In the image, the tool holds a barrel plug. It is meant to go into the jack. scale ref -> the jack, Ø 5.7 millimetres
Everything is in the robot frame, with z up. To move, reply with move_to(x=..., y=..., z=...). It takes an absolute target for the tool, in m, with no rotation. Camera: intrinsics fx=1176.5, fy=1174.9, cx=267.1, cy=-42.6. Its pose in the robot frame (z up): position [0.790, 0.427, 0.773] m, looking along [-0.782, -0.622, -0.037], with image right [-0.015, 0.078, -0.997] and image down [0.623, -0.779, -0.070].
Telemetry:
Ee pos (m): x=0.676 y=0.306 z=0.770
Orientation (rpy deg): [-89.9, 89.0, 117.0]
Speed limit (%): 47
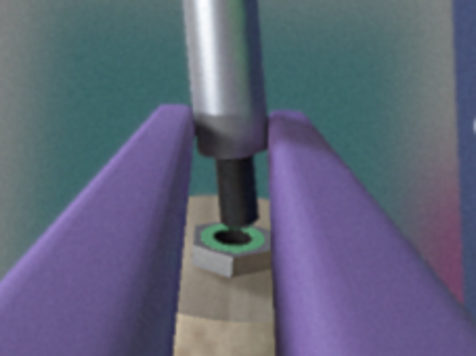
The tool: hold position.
move_to(x=0.676, y=0.306, z=0.770)
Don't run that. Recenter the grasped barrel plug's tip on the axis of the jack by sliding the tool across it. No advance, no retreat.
move_to(x=0.673, y=0.305, z=0.771)
